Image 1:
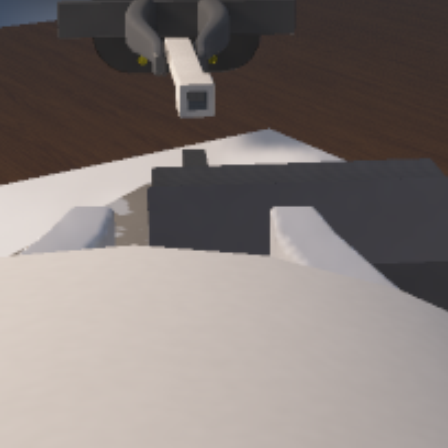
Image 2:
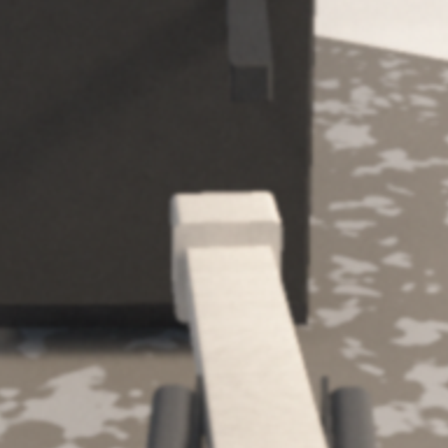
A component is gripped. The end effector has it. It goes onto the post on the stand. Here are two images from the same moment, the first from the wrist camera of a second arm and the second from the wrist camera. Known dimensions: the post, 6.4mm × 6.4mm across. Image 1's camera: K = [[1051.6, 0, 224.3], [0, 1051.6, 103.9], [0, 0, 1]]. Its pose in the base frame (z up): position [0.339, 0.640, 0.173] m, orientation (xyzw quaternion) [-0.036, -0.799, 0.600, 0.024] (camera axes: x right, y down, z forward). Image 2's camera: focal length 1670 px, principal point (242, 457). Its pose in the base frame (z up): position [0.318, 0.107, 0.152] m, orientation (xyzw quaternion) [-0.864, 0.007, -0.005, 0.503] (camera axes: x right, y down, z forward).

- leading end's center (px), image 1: (197, 100)
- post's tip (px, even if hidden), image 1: (193, 159)
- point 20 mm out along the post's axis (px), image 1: (189, 137)
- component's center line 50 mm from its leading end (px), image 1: (181, 57)
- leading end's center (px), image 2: (222, 241)
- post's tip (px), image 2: (251, 82)
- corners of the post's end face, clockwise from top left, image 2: (234, 65), (268, 65), (268, 99), (234, 99)
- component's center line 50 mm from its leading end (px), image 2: (255, 409)
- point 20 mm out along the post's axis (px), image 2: (254, 123)
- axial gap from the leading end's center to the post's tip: 62.8 mm
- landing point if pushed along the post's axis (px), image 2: (219, 87)
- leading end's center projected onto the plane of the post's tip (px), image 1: (210, 161)
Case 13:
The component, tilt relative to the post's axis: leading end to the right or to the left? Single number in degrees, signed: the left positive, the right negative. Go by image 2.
4
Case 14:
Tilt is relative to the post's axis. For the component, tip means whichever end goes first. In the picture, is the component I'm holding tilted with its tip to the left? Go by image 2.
Yes
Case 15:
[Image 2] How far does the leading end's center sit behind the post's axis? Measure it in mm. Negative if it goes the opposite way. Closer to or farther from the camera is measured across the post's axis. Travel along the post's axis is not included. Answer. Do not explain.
0.6
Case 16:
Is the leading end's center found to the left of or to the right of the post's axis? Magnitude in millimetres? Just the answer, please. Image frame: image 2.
left, 4.9 mm
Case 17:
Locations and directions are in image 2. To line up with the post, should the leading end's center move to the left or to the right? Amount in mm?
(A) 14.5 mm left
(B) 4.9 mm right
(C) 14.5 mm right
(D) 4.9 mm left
B
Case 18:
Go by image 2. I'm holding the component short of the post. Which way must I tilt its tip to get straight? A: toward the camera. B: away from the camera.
A
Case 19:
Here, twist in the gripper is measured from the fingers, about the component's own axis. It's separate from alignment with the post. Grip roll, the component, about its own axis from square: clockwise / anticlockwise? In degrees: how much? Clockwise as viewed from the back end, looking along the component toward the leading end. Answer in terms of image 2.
0°
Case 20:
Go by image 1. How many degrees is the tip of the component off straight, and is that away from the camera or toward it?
4°, away from the camera
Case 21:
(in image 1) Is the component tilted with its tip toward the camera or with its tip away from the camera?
It's tilted 4° with its tip away from the camera.
